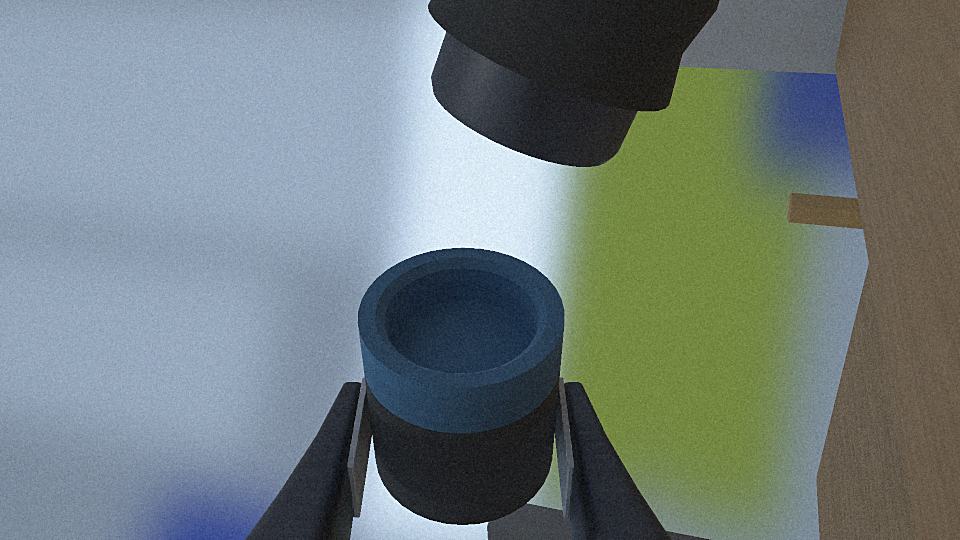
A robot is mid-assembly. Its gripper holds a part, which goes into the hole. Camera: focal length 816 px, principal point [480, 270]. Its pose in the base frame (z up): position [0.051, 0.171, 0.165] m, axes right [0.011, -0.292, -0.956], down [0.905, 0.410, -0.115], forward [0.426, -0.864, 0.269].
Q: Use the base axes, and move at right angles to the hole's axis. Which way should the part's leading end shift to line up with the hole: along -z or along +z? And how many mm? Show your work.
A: Move right ≈ -5.7 mm, along [0.01, -0.28, -0.96]
Move to the far side ≈ 6.7 mm, along [-0.24, -0.93, 0.27]
z: -5.7 × -0.96 + 6.7 × 0.27 = 7.3 mm
Answer: 7.3 mm +z
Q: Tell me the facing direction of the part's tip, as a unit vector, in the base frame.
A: [0.93, 0.02, 0.36]
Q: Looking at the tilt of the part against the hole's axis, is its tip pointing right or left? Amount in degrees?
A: 20° left
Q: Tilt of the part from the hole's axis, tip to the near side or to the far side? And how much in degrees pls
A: 9° to the near side
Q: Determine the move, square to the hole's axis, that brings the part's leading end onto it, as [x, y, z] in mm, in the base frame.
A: [-1.7, -4.7, 7.3]
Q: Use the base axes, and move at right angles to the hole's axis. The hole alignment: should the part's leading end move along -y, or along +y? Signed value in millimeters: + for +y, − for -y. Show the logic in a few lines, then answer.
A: Move right ≈ -5.7 mm, along [0.01, -0.28, -0.96]
Move to the far side ≈ 6.7 mm, along [-0.24, -0.93, 0.27]
y: -5.7 × -0.28 + 6.7 × -0.93 = -4.6 mm
Answer: -4.6
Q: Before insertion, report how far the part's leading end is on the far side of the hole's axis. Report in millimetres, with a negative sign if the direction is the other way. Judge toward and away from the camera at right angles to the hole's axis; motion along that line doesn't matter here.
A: -6.7
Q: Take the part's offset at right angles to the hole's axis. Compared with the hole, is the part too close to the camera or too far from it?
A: Too close
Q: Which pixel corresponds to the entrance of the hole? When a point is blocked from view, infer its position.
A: [461, 310]
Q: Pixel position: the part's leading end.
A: [522, 118]
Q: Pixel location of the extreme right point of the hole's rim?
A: [538, 311]
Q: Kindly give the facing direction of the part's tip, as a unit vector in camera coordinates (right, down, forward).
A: [-0.34, 0.81, 0.48]
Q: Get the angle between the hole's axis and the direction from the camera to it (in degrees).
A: 48
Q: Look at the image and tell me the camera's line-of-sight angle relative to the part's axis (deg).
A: 72
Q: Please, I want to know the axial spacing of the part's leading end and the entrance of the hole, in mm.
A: 27.6
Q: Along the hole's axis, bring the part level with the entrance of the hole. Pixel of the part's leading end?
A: [514, 355]
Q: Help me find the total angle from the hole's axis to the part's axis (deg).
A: 22
